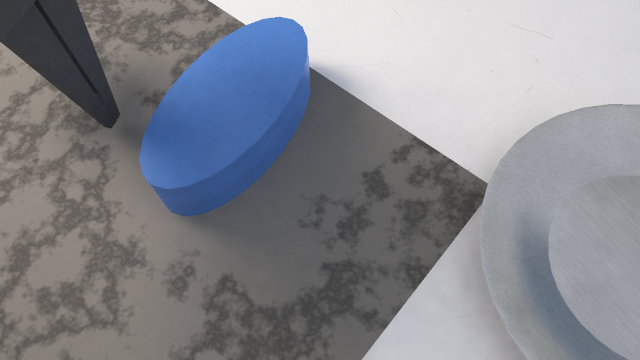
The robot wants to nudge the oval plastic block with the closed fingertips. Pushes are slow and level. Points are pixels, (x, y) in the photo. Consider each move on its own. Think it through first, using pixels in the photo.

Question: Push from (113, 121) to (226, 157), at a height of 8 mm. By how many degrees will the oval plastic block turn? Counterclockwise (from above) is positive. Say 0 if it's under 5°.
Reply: Center of mass: (234, 112)
Looking along the push, its line passes 30 mm right of the center of mass.
Pushing on the right turns it counterclockwise.
Answer: 23

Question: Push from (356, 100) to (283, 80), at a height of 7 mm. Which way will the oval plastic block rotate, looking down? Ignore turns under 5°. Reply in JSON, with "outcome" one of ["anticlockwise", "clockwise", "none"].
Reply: Center of mass: (234, 112)
Looking along the push, its line passes 50 mm right of the center of mass.
Pushing on the right turns it counterclockwise.
Answer: {"outcome": "anticlockwise"}

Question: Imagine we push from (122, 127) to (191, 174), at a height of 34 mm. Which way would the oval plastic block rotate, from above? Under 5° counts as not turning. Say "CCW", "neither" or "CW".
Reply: Center of mass: (234, 112)
Looking along the push, its line passes 59 mm right of the center of mass.
Pushing on the right turns it counterclockwise.
Answer: CCW
